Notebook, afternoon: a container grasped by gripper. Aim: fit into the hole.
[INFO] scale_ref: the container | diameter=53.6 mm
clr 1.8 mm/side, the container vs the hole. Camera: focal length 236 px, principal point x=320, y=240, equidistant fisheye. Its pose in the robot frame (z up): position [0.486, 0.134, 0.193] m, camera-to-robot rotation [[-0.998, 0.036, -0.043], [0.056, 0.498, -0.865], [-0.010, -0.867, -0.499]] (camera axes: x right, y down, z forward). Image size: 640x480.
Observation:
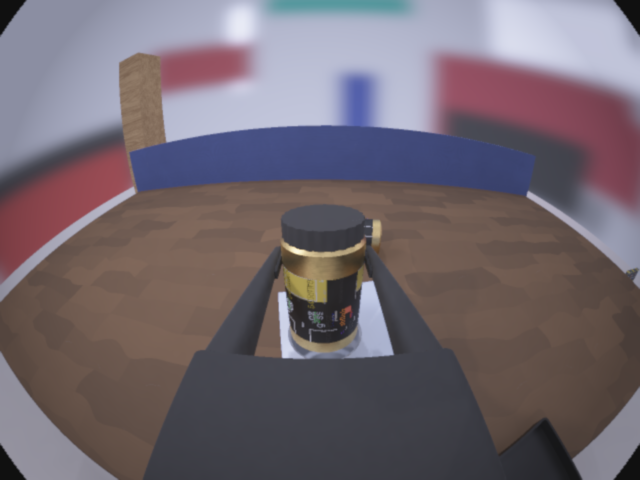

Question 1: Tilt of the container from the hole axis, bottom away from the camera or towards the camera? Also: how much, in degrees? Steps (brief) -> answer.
If it were straight, the container would be seen about 39° from end-on
It's seen about 44° from end-on
Its top leans 44 - 39 = 5° away from the camera, so its bottom points towards the camera
Answer: 5° towards

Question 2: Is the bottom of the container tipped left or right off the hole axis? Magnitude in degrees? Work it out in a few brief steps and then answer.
Bottom at x=323, y=328
50 mm back along its center line: x=323, y=277
If it were straight, that would be at x=323, y=282
The difference has a component of 0.4 px left
At about 1.47 px/mm, that's 0.4 / 1.47 = 0.3 mm
Its top leans asin(0.3 / 50) = 0° that way
Answer: 0°

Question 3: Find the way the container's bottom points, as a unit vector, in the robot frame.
[0.00, 0.10, -1.00]

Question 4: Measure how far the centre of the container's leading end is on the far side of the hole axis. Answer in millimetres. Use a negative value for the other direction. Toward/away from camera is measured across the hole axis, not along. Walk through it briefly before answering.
Bottom at x=323, y=328, hole at x=324, y=331
Gap along the axis ≈ 4.7 mm
Pushed straight in, it lands at x=323, y=332
Its miss has a component of 0.8 px towards the camera
Scale that way ≈ 0.94 px/mm
Offset = 0.8 / 0.94 = 0.9 mm
Answer: -0.9

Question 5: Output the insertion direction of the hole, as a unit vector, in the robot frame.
[0.00, 0.00, -1.00]

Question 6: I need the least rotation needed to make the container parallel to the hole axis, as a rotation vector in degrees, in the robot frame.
[-6, 0, 0]

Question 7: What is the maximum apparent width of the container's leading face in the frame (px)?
61

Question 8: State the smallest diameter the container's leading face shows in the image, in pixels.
43

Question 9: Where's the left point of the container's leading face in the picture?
x=293, y=328

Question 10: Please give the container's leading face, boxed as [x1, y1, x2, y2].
[293, 308, 354, 352]

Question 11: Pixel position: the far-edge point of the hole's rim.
x=324, y=306

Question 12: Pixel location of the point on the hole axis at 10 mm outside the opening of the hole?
x=324, y=323

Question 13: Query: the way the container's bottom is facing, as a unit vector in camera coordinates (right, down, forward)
[0.01, 0.91, 0.41]

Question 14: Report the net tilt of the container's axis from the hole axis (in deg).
6
